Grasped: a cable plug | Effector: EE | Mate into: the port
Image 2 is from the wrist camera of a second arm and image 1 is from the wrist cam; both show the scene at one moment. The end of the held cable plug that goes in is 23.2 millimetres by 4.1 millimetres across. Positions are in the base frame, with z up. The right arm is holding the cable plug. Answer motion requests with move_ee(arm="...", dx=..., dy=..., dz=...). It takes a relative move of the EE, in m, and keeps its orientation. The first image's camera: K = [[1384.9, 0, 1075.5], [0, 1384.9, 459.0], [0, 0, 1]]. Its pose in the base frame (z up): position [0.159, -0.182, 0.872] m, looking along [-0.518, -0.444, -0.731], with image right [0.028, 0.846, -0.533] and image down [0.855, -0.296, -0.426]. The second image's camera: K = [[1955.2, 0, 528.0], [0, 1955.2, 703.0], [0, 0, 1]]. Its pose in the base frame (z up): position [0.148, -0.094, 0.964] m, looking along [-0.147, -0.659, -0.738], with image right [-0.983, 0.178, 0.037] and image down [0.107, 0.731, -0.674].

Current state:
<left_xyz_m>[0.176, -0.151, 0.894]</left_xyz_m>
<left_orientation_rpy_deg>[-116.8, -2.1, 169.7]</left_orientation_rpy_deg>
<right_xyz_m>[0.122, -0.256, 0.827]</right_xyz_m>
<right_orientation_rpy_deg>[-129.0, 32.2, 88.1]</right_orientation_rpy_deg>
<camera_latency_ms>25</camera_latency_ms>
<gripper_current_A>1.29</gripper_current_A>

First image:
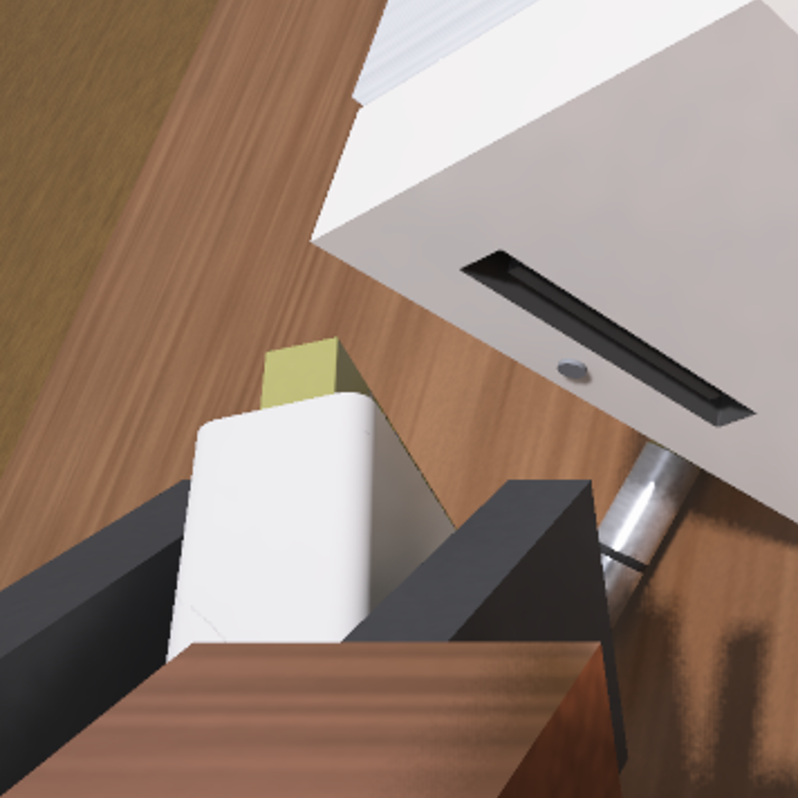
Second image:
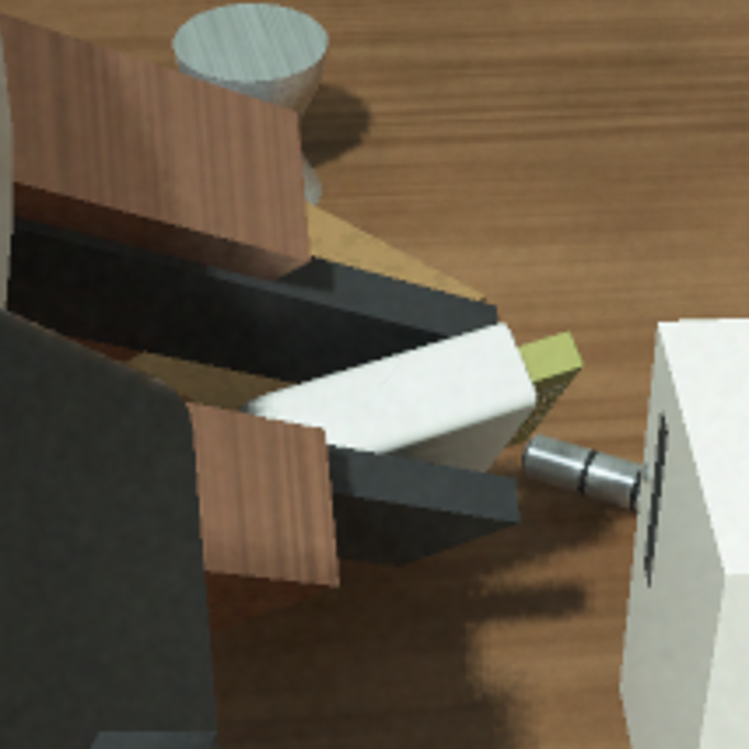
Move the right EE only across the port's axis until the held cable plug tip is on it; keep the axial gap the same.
move_ee(arm="right", dx=0.001, dy=0.010, dz=-0.009)
